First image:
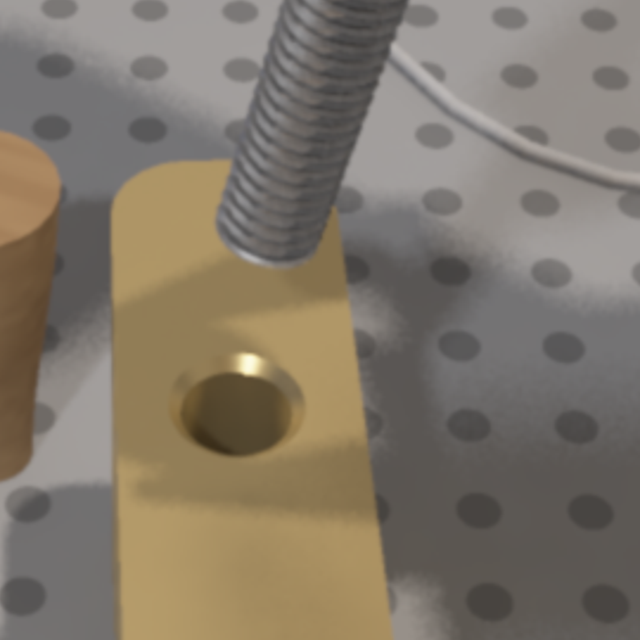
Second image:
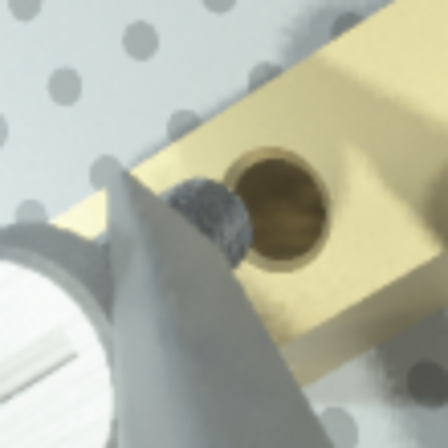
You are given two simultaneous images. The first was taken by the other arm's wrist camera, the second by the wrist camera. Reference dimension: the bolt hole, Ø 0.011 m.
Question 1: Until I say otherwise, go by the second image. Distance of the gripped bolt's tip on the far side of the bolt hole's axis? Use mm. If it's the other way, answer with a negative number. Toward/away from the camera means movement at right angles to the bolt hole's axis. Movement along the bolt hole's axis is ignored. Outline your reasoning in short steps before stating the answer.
The second image: tip at (205, 225), bolt hole at (273, 209)
The first image: tip at (266, 233), bolt hole at (237, 405)
Let g be the gap along the axis, d the offset away from the second image's camera, and s the offset downward in the second image
s ≈ 1.4 mm
In the second image it looks 7.0 mm out along the axis: 0.34 g + 0.94 d - 0.01 s = 7.0
In the first image it looks 15.5 mm out along the axis: 0.66 g - 0.71 d - 0.25 s = 15.5
Solving: g = 23.1 mm, d = -0.9 mm
Answer: -0.9

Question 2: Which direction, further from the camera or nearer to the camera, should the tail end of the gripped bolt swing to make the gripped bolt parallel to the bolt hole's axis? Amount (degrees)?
6° further
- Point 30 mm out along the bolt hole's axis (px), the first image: (252, 178)
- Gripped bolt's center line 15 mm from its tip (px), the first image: (309, 104)
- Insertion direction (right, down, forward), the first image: [-0.04, 0.65, 0.76]
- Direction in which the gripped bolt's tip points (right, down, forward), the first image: [-0.23, 0.66, 0.71]
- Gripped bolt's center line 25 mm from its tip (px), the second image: (137, 278)
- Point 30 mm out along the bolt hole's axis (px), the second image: (169, 212)
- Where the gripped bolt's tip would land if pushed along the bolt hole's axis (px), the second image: (282, 221)
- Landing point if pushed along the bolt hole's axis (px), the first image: (253, 403)

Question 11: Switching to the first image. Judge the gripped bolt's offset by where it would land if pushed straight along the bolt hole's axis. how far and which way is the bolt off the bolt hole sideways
1.6 mm right
